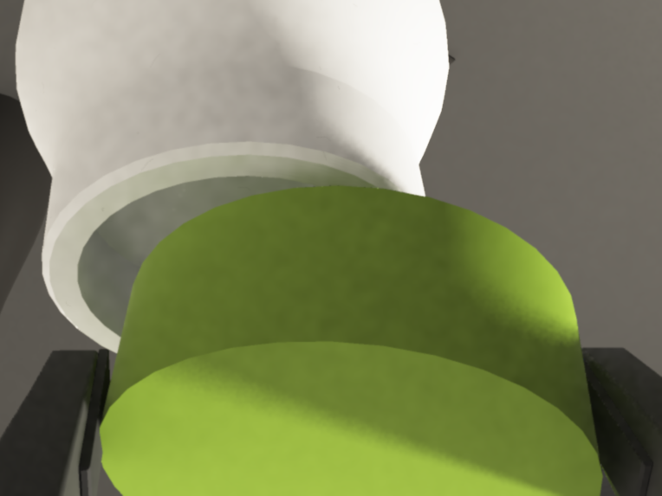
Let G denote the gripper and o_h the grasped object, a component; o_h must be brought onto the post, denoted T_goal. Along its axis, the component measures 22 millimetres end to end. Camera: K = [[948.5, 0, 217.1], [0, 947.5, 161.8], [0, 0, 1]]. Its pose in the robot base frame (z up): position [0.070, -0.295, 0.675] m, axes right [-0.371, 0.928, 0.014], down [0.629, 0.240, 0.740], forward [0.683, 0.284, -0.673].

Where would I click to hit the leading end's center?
(345, 333)
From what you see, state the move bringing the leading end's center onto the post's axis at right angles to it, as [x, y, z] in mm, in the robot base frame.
[2.3, -14.8, 0.0]
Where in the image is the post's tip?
(238, 282)
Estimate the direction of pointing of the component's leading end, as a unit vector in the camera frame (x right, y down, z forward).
[0.12, -0.71, 0.69]
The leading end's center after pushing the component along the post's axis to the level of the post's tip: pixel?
(340, 294)
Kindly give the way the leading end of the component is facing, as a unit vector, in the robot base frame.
[-0.02, 0.14, -0.99]
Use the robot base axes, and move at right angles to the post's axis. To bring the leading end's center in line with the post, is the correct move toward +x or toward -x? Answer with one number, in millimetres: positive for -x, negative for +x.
-2
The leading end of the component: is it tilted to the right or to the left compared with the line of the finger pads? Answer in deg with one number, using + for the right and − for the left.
8
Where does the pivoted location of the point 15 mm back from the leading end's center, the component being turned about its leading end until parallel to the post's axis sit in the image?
(357, 434)
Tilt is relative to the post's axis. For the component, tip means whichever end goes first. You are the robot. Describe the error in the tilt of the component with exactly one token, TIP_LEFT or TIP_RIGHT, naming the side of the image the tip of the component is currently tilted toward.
TIP_RIGHT
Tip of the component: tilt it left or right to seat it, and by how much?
Left by 8°
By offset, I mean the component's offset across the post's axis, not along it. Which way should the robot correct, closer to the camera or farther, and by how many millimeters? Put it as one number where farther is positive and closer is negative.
-5 mm
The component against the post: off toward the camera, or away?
away
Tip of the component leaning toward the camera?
No
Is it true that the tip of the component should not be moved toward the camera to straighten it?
No
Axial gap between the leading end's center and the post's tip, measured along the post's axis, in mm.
6 mm
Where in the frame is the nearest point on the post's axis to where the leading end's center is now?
(240, 320)
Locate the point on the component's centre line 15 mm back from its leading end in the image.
(341, 432)
